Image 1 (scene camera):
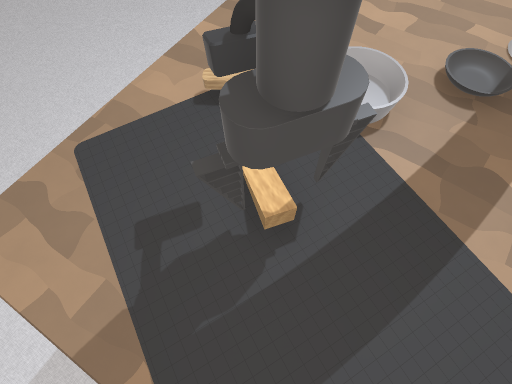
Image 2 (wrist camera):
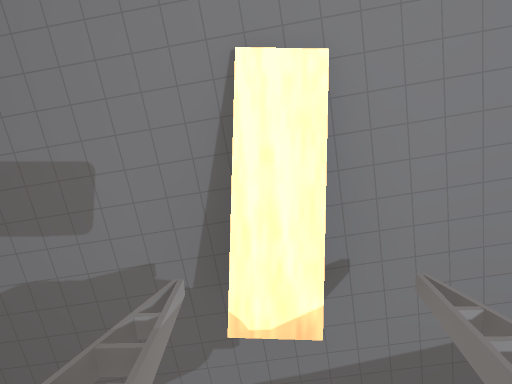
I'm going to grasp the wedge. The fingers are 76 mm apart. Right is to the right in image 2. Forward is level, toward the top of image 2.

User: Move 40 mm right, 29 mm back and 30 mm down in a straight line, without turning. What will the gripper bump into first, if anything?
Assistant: The wedge
